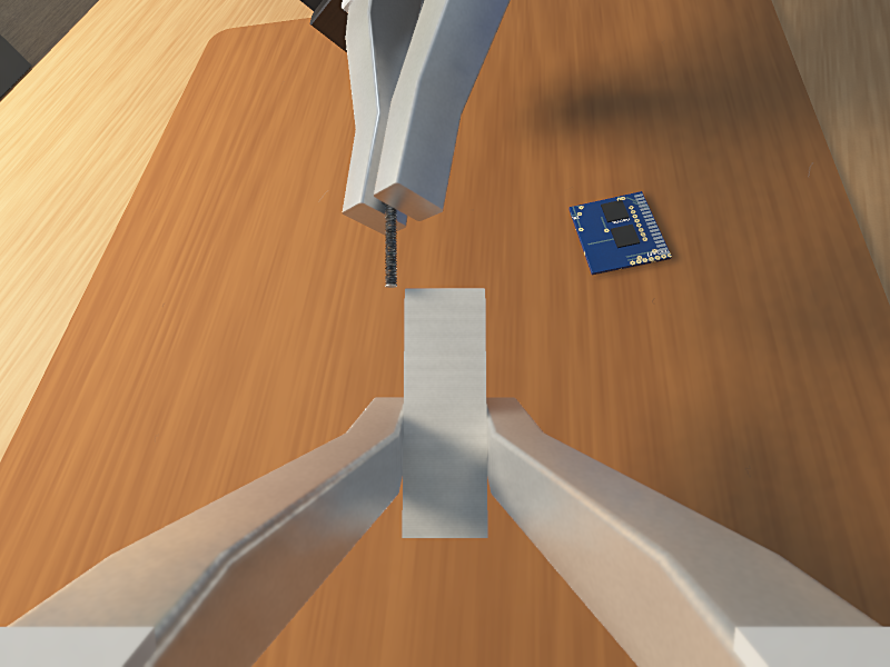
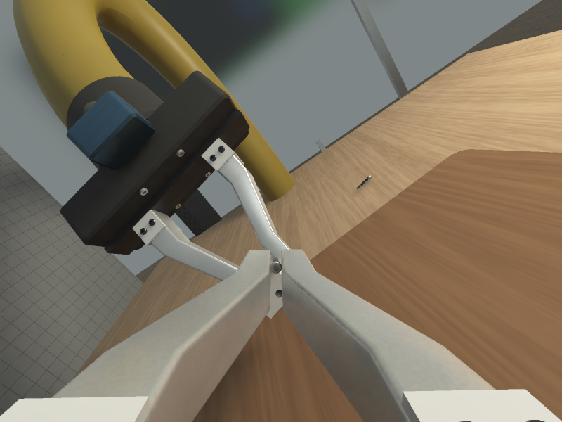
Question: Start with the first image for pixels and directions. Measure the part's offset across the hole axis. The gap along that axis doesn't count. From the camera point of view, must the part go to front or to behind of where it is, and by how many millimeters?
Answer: To behind, 12 mm

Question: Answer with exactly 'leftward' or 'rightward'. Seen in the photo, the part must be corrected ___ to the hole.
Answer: rightward
